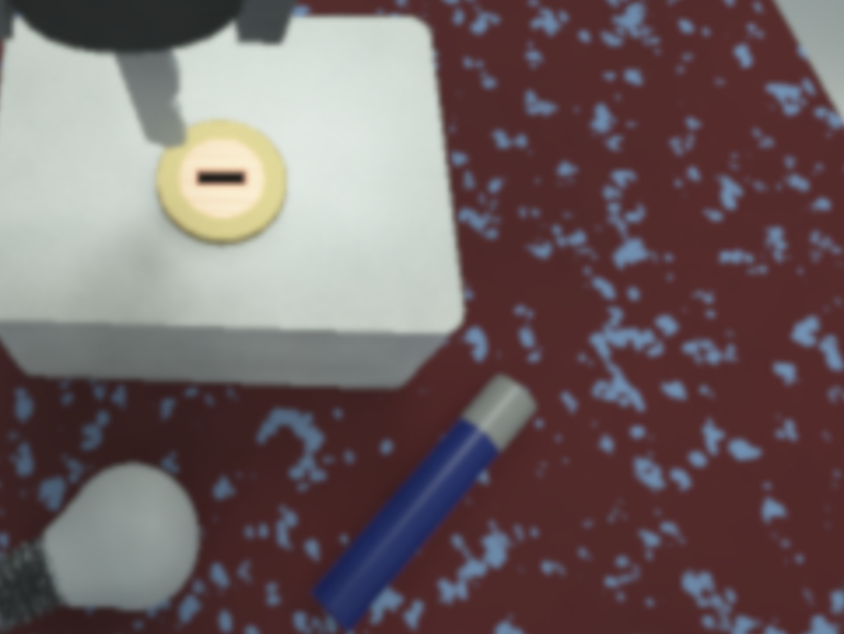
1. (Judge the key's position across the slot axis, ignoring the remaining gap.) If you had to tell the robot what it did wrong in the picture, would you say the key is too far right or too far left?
I'd say it's too far left.
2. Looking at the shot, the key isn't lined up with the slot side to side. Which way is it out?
Left
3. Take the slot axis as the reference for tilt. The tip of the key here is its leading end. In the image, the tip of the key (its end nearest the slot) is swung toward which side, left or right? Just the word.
right
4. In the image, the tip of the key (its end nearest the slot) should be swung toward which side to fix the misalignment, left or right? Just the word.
left
